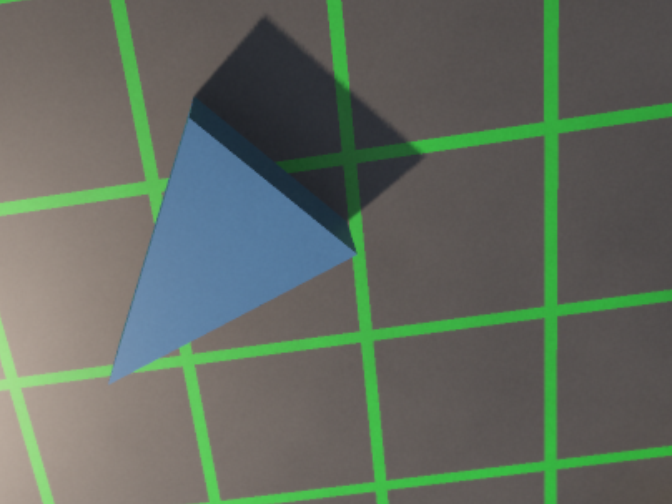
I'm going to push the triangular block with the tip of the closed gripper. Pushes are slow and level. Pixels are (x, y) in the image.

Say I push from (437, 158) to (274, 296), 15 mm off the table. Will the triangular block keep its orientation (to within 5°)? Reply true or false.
false
